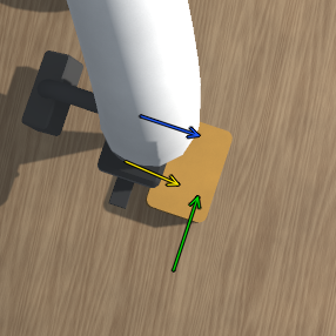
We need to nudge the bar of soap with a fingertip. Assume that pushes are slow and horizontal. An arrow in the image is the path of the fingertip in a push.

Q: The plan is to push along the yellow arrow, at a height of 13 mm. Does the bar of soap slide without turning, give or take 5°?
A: No
